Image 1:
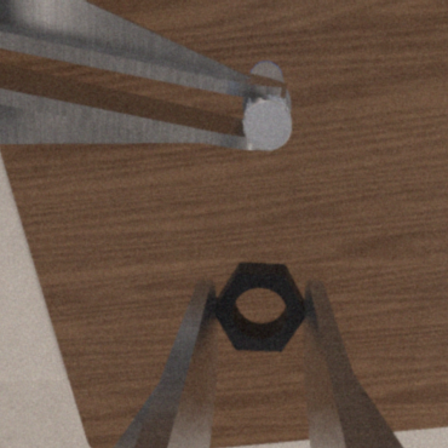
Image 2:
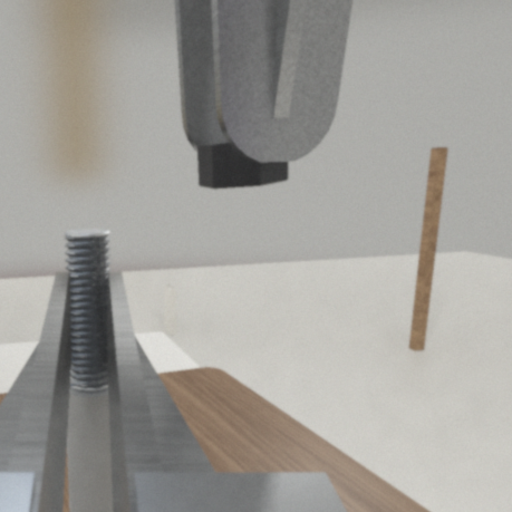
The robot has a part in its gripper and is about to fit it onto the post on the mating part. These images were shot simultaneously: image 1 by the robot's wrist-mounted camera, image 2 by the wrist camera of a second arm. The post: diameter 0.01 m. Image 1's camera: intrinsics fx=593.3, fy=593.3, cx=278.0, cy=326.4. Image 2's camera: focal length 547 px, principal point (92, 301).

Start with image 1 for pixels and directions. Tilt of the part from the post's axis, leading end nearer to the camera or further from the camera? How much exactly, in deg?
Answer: further, 5 degrees
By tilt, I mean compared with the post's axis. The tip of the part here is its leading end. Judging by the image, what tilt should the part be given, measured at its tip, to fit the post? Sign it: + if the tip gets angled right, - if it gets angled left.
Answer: -2°
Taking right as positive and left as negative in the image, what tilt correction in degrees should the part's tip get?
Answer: -2°
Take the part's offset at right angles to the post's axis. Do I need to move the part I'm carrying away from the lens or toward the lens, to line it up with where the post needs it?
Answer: I need to move it toward the lens.
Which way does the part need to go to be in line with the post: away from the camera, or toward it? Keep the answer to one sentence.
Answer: It needs to go toward the camera.
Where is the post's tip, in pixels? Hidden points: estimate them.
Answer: (267, 126)
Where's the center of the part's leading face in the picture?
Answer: (261, 299)
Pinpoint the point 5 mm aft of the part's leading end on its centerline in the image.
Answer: (260, 307)
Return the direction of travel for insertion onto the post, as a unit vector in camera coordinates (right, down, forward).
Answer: [-0.02, -0.45, 0.89]
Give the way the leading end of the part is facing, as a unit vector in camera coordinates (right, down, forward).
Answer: [0.01, -0.38, 0.93]
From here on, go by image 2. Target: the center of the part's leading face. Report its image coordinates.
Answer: (242, 183)
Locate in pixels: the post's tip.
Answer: (87, 231)
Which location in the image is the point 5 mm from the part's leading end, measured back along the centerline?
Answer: (241, 159)
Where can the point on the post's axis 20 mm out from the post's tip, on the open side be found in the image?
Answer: (84, 131)
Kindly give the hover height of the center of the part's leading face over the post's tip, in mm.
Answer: 9 mm
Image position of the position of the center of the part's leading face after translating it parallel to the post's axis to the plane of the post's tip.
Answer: (240, 224)
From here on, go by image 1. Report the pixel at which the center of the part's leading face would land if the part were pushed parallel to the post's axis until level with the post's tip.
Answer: (261, 283)
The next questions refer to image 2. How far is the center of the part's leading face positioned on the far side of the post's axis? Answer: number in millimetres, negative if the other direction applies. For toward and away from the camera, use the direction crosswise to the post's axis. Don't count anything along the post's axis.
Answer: +8
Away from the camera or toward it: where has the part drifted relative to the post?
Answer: Away from it
